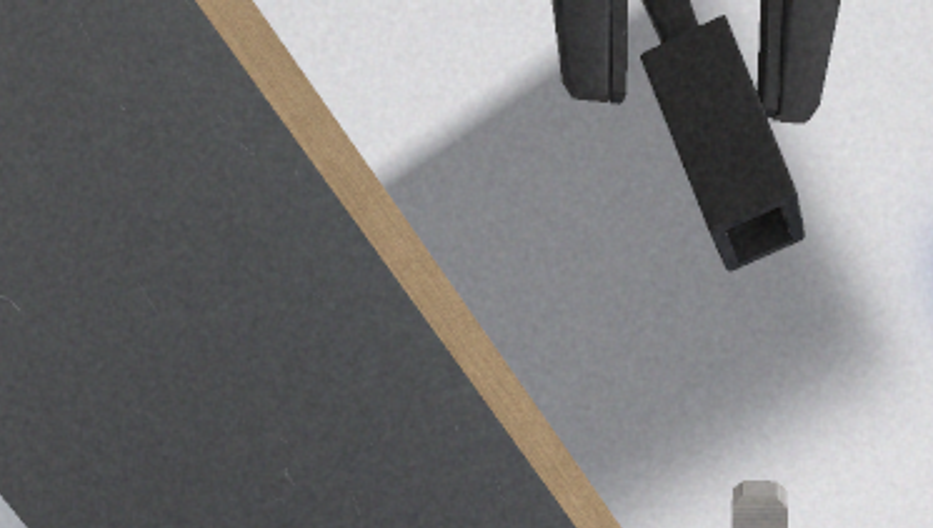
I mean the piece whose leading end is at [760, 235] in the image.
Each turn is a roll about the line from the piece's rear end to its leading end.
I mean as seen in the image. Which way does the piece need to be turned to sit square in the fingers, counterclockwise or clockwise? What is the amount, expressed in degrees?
Clockwise, 23 deg
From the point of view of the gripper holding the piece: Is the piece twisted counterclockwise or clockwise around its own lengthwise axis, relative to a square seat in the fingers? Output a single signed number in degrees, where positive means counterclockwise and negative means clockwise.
-23
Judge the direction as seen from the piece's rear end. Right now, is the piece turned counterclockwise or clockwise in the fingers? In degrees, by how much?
Clockwise, 23 deg
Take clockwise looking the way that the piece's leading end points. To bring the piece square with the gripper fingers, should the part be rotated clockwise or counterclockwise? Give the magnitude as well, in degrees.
Counterclockwise, 23 deg
